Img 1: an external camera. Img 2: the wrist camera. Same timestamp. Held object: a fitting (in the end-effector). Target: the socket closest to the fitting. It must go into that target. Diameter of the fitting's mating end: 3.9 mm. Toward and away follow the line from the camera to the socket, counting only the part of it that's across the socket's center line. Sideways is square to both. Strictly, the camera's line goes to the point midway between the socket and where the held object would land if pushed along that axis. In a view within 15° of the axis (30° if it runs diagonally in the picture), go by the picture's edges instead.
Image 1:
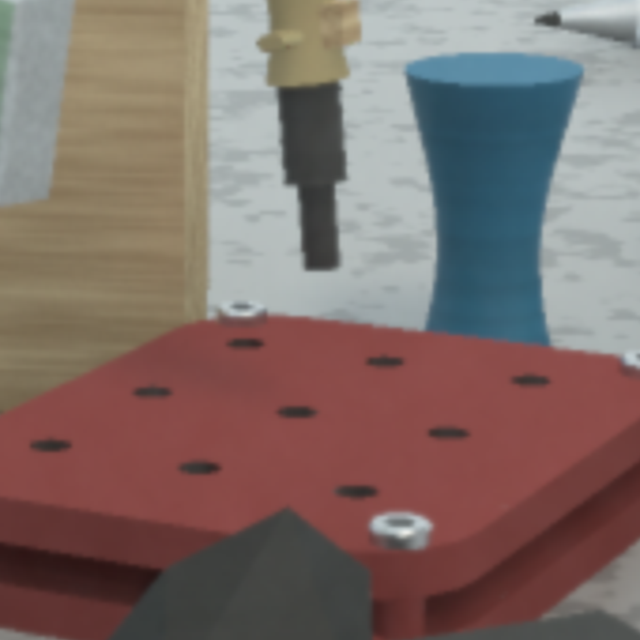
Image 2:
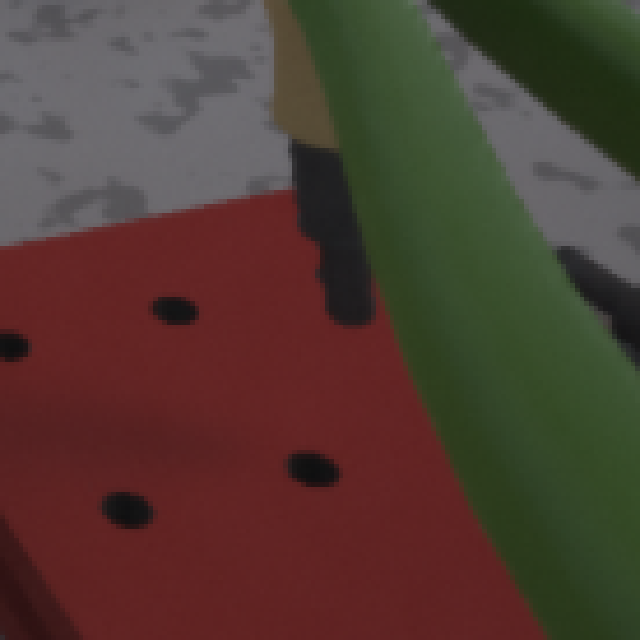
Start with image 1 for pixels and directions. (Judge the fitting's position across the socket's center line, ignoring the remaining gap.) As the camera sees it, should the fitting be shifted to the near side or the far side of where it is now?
the far side
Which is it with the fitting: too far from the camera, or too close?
Too close to the camera, 1.5 mm.
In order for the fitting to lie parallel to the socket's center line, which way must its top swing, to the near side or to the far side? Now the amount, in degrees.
5 deg to the near side
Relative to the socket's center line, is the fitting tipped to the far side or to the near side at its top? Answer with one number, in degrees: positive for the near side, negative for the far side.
-5
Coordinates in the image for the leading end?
(322, 268)
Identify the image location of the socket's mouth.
(296, 412)
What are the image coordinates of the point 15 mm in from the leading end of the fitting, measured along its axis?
(311, 125)
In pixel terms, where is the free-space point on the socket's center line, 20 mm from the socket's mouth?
(299, 227)
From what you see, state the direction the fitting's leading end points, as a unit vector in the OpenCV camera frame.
[0.10, 0.97, 0.22]
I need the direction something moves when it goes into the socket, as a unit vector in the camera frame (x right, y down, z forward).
[0.03, 0.95, 0.31]
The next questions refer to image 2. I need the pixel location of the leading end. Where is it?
(351, 312)
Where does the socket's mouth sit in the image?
(312, 469)
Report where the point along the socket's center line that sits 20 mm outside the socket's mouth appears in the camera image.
(319, 277)
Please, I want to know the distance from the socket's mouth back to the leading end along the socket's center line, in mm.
16.0
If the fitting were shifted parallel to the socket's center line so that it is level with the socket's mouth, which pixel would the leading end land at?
(344, 465)
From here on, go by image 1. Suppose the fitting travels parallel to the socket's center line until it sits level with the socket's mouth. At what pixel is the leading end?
(319, 416)
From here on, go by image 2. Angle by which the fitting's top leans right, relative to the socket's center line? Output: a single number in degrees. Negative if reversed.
-7
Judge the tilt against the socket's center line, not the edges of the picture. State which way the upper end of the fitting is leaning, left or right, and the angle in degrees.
Left, 7 degrees
